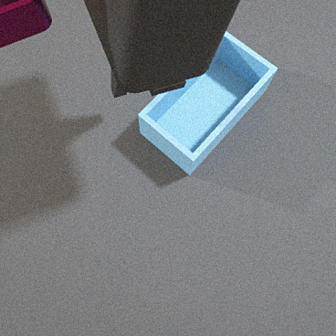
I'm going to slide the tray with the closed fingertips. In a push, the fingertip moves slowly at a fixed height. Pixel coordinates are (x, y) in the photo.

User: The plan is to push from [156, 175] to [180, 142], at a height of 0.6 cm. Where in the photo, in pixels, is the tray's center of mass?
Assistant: [206, 103]

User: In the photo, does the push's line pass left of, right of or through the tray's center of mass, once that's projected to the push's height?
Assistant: Through it

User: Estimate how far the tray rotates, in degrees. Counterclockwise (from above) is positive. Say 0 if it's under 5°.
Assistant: 0
